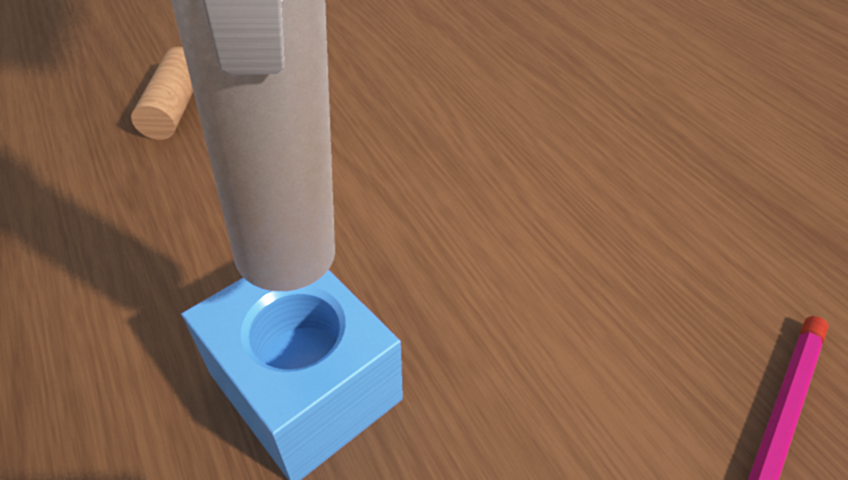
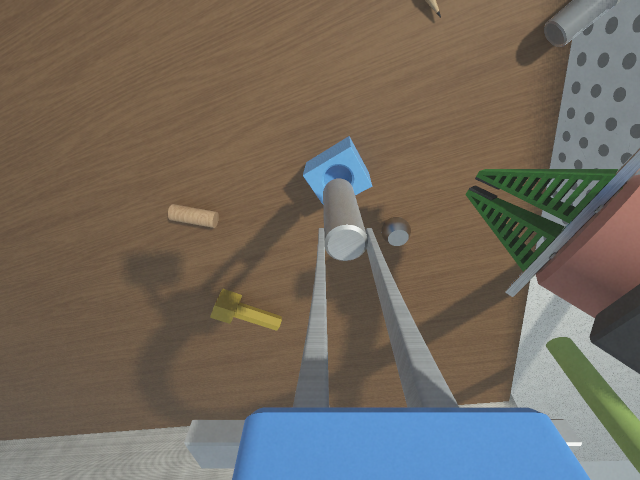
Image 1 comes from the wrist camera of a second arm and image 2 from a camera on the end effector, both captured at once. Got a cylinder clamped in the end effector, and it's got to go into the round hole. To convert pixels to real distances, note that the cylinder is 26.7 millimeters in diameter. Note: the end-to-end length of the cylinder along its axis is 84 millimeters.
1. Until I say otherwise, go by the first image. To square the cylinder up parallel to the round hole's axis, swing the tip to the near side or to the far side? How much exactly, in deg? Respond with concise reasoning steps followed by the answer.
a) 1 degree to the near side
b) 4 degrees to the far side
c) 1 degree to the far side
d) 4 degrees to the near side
Tip at (285, 255)
50 mm back along its center line: (265, 109)
If it were straight, that would be at (249, 103)
The difference has a component of 8.7 px to the near side
At about 2.75 px/mm, that's 8.7 / 2.75 = 3.2 mm
Its rear end leans asin(3.2 / 50) = 4° that way, so its tip points to the far side
=> d
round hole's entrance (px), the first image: (293, 326)
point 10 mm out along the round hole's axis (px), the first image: (288, 307)
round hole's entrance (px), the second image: (337, 179)
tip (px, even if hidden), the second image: (338, 192)
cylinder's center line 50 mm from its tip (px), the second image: (342, 219)
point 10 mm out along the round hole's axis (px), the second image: (337, 184)
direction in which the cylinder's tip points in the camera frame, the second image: [0.00, -0.54, 0.84]
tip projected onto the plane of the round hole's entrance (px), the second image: (338, 177)
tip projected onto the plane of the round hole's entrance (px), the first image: (302, 325)
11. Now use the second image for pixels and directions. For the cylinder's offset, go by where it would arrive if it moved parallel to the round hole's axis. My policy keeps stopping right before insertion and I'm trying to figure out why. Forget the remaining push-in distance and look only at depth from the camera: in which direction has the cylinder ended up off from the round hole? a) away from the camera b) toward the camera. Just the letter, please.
b
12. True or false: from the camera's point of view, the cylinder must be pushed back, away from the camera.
True
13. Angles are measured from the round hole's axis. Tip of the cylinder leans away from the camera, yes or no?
Yes
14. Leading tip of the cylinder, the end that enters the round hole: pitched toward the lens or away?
Away
